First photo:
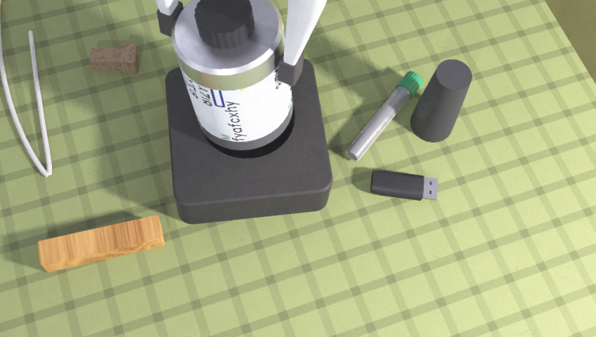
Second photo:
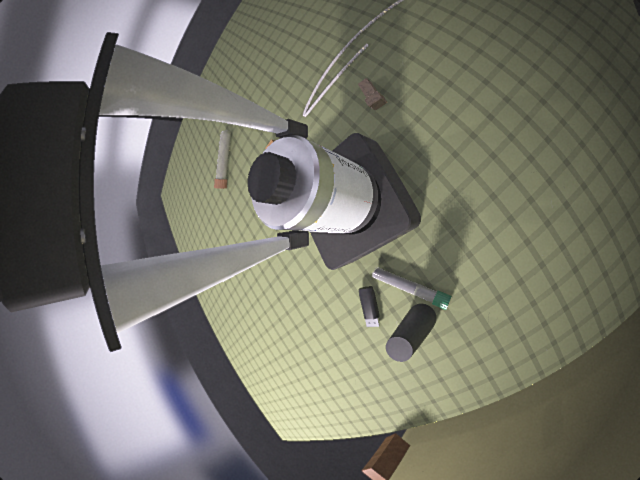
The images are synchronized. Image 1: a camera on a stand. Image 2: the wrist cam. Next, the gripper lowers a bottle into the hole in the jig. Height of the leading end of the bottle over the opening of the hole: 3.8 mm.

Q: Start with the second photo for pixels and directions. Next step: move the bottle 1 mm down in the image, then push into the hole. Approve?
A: No. Swing the bottle's back end 8 deg down in the image, pivoting on its leading end. Then make that move, and push it straight in.
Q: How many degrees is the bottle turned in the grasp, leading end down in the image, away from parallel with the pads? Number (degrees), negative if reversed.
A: 8
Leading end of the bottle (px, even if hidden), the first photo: (245, 110)
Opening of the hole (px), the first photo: (246, 115)
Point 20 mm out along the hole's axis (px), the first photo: (246, 97)
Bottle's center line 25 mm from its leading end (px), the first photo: (239, 86)
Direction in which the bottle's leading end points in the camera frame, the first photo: [0.06, 0.48, 0.87]
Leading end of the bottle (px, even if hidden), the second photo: (347, 198)
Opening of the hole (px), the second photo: (349, 199)
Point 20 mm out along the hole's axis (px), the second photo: (335, 199)
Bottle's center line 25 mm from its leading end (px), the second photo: (329, 193)
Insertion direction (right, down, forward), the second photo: [0.62, -0.13, 0.77]
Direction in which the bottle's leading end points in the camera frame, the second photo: [0.61, 0.00, 0.79]
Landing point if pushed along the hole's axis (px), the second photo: (349, 198)
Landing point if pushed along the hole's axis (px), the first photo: (245, 113)
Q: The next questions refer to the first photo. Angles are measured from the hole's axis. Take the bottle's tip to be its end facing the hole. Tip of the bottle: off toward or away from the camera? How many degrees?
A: Toward, 4°
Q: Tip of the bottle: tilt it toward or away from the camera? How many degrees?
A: Away, 4°
